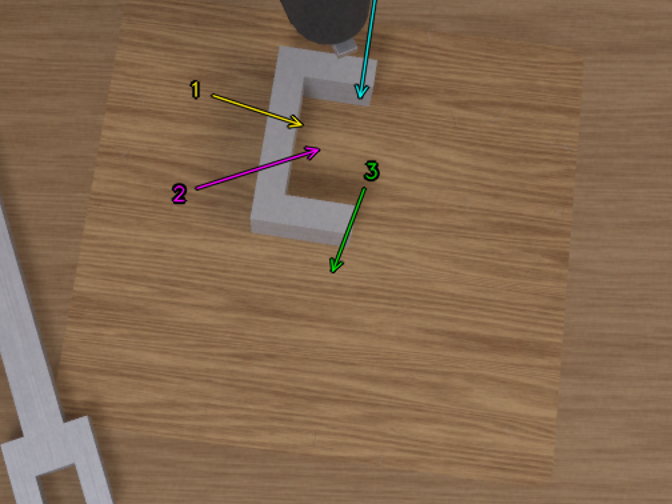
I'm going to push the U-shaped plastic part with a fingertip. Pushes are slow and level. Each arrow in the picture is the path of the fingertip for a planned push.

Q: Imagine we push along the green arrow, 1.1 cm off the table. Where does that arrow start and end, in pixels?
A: From (364, 188) to (332, 270)

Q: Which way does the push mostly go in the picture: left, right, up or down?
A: down

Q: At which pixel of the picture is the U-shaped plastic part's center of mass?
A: (300, 144)

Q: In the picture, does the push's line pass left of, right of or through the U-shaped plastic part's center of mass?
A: Right of it

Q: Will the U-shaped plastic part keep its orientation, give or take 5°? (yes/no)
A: no
